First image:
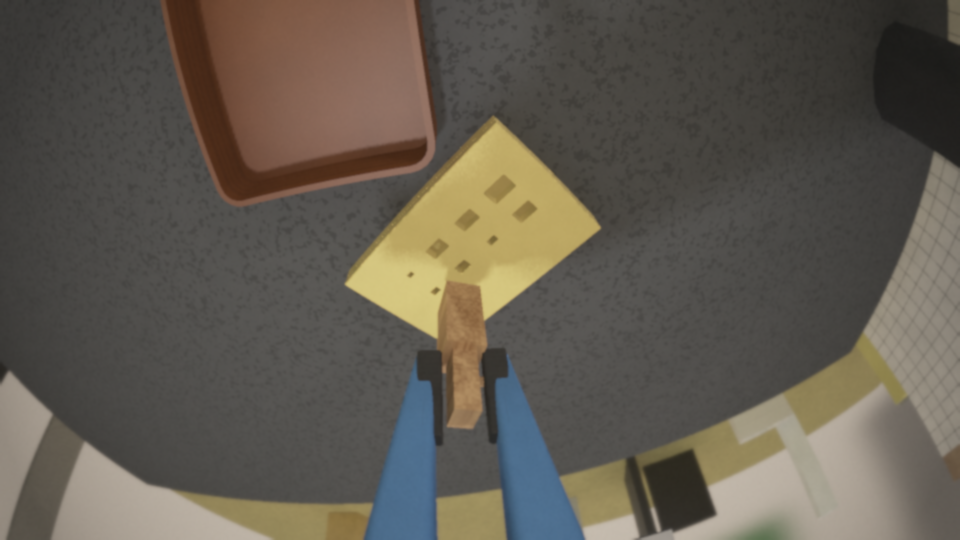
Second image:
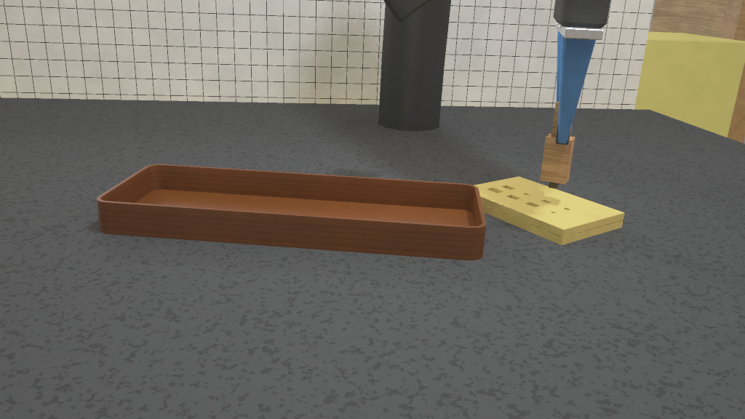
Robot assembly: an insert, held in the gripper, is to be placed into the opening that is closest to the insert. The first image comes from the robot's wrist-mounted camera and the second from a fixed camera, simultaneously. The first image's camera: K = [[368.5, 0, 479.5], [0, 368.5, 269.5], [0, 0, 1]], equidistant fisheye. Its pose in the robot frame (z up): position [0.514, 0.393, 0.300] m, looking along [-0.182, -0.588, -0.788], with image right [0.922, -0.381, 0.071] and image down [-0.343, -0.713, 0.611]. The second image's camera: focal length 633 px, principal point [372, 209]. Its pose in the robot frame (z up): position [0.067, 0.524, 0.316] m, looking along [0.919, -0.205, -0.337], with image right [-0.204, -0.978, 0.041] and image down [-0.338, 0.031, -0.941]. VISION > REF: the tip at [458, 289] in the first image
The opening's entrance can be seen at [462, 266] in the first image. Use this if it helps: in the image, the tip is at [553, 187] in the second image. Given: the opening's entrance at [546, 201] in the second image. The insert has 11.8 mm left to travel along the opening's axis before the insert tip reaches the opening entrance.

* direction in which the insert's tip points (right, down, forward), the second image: [-0.04, 0.94, 0.34]
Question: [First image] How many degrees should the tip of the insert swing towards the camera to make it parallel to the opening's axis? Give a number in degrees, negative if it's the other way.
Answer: 0
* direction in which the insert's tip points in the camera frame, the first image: [-0.07, -0.61, 0.79]
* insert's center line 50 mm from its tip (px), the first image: [462, 387]
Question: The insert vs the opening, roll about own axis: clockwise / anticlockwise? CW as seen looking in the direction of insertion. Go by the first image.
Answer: anticlockwise
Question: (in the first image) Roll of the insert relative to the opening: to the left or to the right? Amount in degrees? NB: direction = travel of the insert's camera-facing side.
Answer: left, 29 degrees
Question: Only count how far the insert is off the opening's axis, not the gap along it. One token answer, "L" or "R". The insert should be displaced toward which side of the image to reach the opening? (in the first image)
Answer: R
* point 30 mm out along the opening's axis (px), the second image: [551, 162]
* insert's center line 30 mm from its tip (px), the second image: [559, 148]
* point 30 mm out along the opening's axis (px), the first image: [465, 313]
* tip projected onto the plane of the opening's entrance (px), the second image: [551, 202]
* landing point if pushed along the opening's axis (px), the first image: [457, 272]
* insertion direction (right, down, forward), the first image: [-0.07, -0.61, 0.79]
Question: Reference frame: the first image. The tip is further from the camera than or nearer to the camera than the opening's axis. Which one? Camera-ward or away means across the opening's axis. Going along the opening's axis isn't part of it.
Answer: further
